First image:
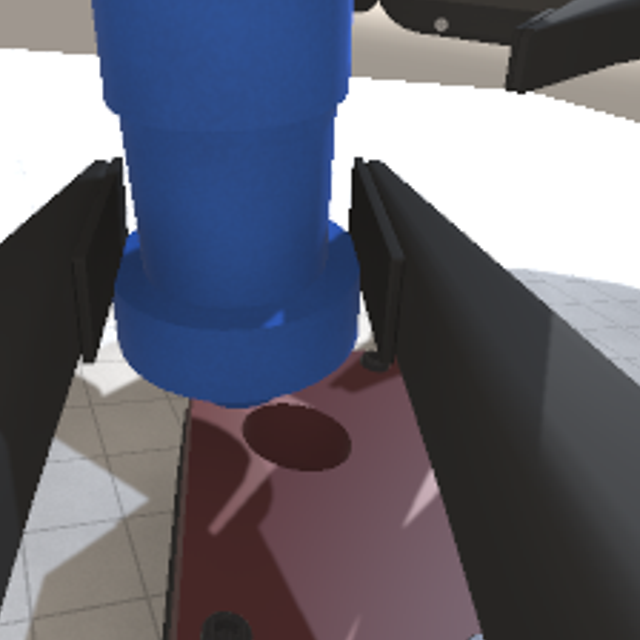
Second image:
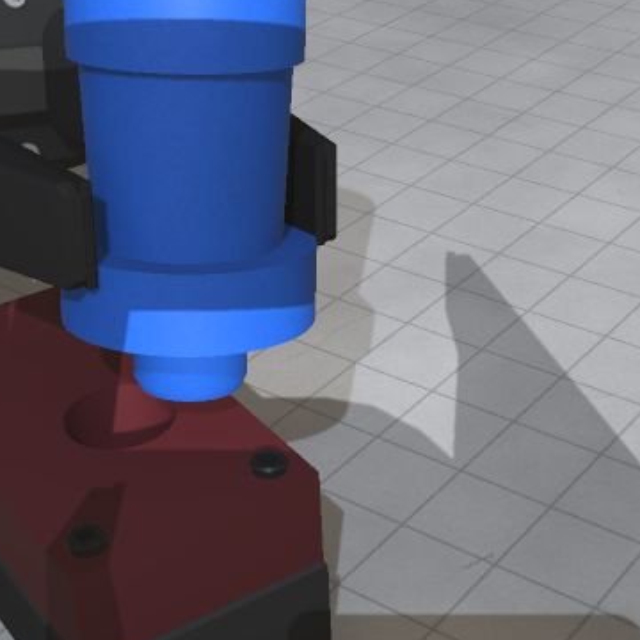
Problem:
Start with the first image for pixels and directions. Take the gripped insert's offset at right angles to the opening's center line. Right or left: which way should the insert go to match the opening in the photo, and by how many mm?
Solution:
Right, 11 mm
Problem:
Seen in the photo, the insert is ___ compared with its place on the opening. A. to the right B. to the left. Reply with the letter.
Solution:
B
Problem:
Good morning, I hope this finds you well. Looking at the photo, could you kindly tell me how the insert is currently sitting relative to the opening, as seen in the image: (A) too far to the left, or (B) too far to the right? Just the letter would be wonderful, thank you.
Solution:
A
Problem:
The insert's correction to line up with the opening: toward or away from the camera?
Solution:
Toward
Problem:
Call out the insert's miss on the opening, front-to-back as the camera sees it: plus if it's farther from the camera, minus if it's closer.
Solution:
+5 mm
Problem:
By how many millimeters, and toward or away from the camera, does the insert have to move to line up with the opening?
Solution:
5 mm toward the camera.
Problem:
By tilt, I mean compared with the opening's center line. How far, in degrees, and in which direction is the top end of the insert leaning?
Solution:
8° to the left
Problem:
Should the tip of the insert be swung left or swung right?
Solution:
It should be swung left.
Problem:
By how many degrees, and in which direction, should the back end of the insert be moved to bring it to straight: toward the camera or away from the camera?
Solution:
10°, away from the camera
